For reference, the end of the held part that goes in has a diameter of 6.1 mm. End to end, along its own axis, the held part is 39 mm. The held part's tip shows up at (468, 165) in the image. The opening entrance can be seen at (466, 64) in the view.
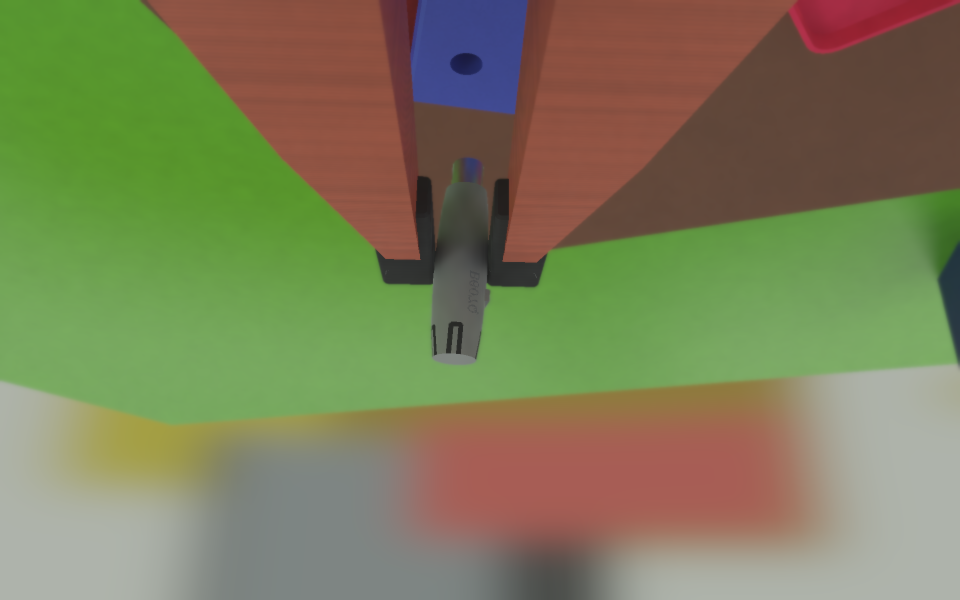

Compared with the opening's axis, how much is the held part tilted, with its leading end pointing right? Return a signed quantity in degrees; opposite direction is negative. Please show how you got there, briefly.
Leading end at (468, 165)
30 mm back along its center line: (457, 309)
If it were straight, that would be at (465, 308)
The difference has a component of 7.9 px left
At about 5.53 px/mm, that's 7.9 / 5.53 = 1.4 mm
Its rear end leans asin(1.4 / 30) = 3° that way, so its leading end points right
Answer: +3
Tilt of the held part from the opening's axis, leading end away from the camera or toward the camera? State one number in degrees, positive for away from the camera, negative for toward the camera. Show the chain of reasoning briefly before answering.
If it were straight, the held part would be seen about 58° from end-on
It's seen about 60° from end-on
Its rear end leans 60 - 58 = 2° away from the camera, so its leading end points toward the camera
Answer: -2
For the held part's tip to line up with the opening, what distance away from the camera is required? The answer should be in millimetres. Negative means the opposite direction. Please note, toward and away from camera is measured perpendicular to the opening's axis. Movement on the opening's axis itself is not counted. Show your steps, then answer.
Leading end at (468, 165), opening at (466, 64)
Gap along the axis ≈ 25.9 mm
Pushed straight in, it lands at (470, 59)
Its miss has a component of 5.3 px toward the camera
Scale that way ≈ 3.23 px/mm
Offset = 5.3 / 3.23 = 1.6 mm
Answer: +1.6
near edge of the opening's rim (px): (466, 53)
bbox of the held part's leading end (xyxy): [453, 157, 483, 173]
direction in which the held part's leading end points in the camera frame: [0.06, -0.94, 0.34]
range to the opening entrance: 15.7 cm
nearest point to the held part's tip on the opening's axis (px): (464, 169)
